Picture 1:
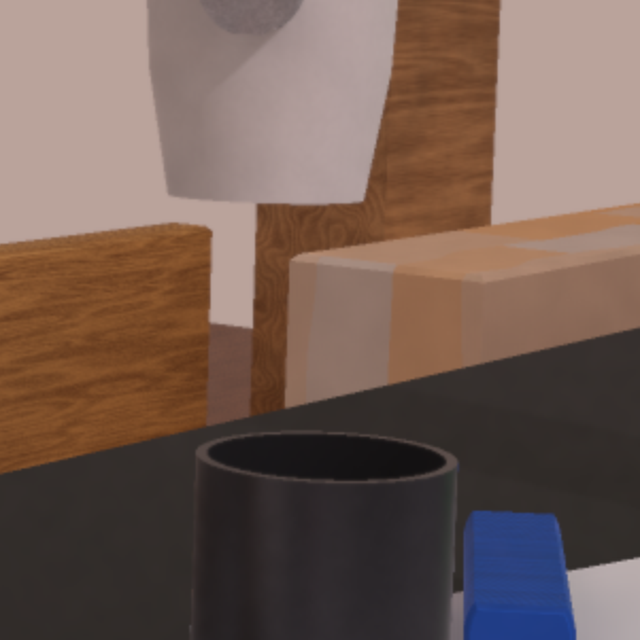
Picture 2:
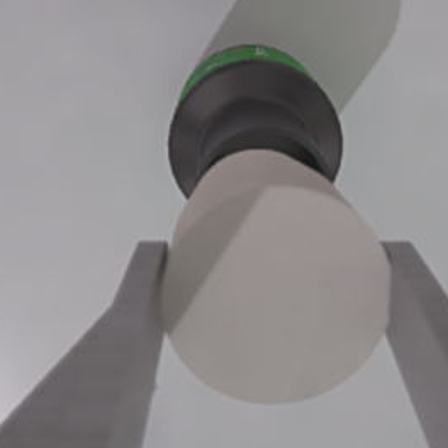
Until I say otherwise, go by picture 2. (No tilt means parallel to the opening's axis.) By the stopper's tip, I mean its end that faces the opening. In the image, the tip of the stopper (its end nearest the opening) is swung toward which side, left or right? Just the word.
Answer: left

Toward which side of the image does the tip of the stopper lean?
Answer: Left

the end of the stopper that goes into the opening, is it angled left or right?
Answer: left

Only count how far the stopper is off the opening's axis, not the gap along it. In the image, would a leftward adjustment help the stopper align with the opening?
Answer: No

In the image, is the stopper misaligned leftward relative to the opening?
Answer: Yes

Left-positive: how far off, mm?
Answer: 1.9 mm

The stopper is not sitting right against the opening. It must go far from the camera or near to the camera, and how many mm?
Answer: Far from the camera, by 7.9 mm.
